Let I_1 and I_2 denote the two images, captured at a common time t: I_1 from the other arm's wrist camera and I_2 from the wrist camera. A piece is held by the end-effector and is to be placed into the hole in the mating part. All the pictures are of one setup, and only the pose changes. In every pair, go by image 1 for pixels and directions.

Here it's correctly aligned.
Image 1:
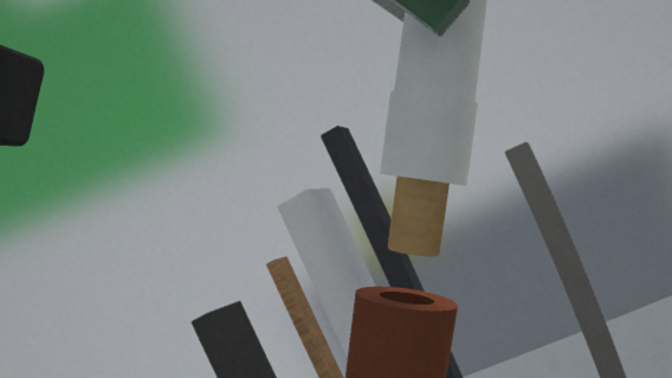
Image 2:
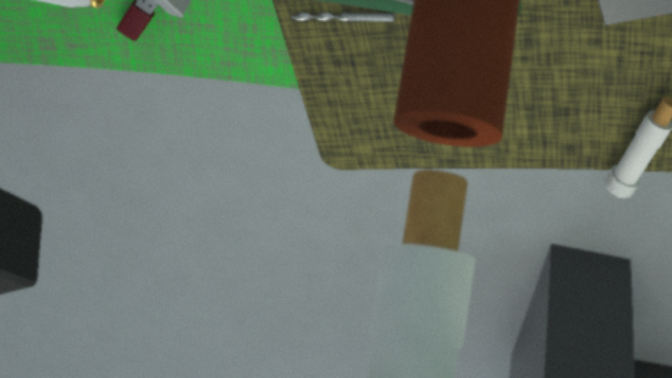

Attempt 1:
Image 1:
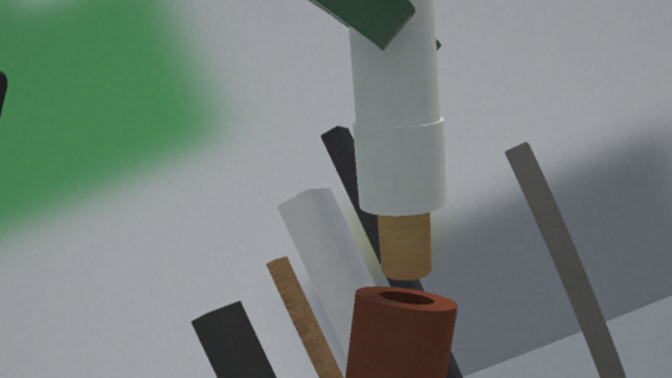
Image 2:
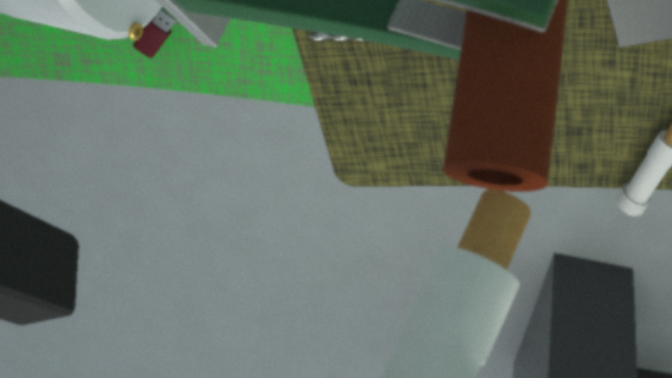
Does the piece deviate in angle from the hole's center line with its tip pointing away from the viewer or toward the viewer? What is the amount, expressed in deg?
14 degrees away
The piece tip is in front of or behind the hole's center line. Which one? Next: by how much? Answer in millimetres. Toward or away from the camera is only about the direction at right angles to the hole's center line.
3.2 mm behind
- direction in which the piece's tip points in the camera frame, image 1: [0.07, 0.87, 0.48]

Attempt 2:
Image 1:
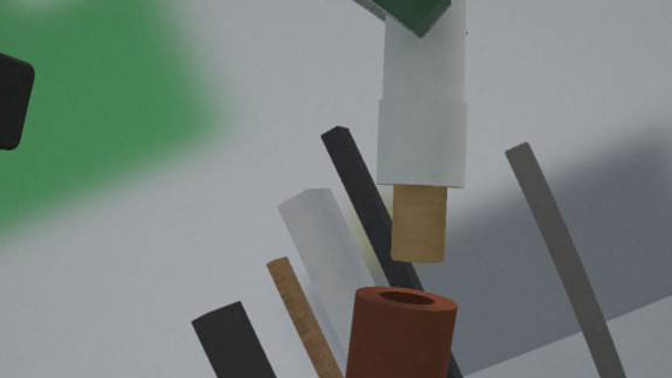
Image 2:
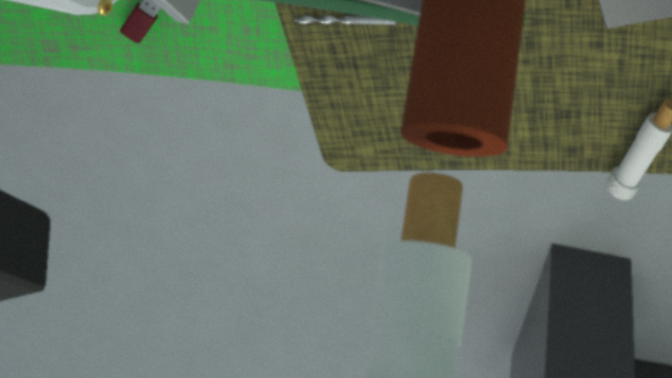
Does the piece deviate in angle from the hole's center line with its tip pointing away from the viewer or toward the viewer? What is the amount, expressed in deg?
2 degrees toward
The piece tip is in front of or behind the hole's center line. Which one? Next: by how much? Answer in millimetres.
2.4 mm in front
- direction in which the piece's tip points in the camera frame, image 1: [-0.03, 0.97, 0.22]

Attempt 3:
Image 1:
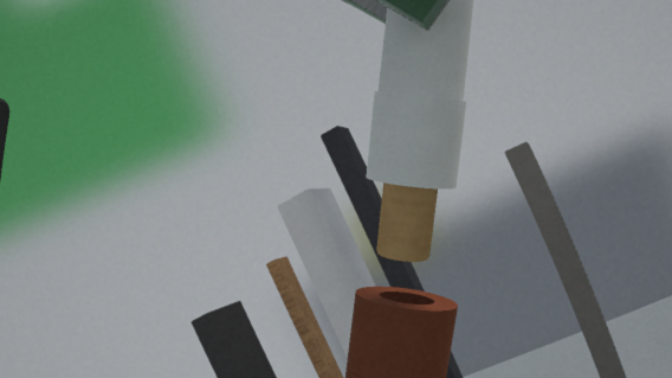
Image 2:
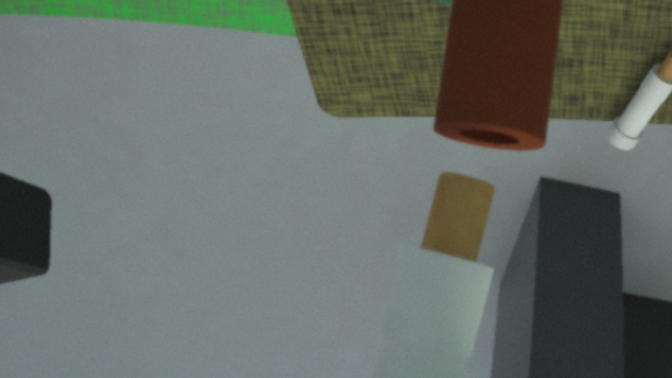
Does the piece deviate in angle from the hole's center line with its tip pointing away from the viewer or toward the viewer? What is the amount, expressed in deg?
6 degrees away
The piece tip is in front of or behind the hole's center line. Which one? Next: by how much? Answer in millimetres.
2.5 mm in front
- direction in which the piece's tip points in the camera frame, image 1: [-0.10, 0.93, 0.36]
